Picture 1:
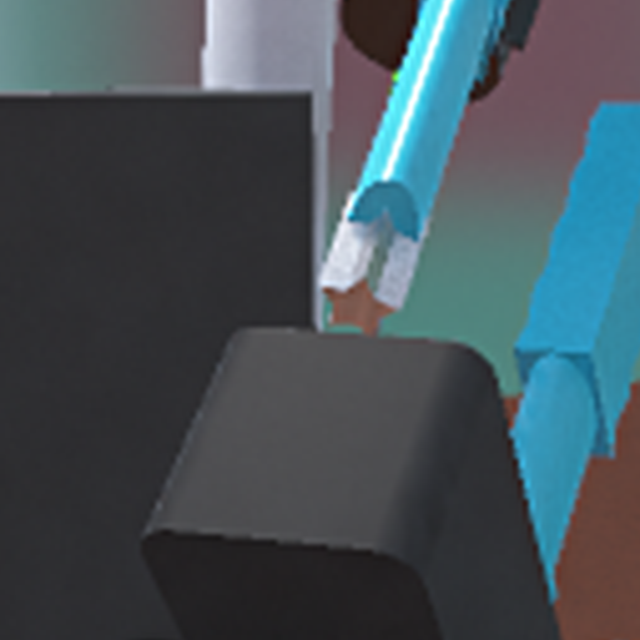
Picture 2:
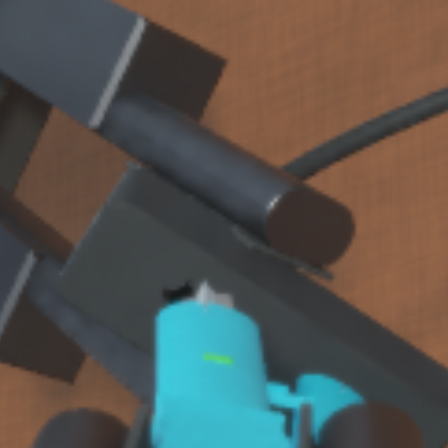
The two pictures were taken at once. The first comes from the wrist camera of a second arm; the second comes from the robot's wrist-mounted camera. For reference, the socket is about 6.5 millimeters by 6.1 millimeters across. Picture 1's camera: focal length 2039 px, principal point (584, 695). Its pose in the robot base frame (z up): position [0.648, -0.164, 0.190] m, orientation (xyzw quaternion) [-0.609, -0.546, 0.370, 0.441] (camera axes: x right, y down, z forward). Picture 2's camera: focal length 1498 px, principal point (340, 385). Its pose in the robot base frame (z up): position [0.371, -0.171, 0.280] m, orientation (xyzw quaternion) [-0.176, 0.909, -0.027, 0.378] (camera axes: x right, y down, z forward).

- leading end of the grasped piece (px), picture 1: (357, 307)
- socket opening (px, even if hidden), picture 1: (398, 493)
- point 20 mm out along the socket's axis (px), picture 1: (478, 271)
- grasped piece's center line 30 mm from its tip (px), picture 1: (443, 58)
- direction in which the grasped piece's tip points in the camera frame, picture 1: [-0.15, 0.77, -0.62]
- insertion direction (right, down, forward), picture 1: [-0.23, 0.81, -0.54]
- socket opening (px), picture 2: (183, 304)
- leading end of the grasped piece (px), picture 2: (207, 304)
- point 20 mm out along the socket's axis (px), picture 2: (163, 364)
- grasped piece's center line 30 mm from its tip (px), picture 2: (214, 405)
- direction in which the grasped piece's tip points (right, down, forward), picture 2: [-0.10, -0.38, 0.92]
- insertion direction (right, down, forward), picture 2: [0.02, -0.40, 0.91]
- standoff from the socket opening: 16.3 mm
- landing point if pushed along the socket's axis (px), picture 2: (220, 259)
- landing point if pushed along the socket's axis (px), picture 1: (284, 488)
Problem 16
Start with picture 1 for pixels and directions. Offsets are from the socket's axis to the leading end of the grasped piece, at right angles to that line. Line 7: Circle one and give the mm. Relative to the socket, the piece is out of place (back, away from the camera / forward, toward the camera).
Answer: Back, away from the camera, 4.0 mm
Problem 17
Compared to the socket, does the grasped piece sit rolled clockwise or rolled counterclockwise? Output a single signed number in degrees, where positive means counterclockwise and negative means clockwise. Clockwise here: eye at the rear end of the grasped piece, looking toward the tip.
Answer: 21.6
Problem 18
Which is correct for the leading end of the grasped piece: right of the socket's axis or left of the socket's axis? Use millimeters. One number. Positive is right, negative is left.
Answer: -6.8
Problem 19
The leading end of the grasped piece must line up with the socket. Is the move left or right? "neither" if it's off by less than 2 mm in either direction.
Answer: right
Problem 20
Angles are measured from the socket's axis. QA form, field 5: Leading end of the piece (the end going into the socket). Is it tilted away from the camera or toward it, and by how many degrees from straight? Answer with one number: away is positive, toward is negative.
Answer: -6.8°
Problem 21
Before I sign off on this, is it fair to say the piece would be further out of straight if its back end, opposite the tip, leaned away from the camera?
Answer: Yes
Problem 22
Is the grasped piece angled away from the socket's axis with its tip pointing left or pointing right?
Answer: right
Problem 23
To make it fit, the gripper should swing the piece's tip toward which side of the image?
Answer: Left
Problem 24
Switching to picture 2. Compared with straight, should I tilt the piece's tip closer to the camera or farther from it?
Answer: Closer to the camera.
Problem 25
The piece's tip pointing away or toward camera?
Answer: away
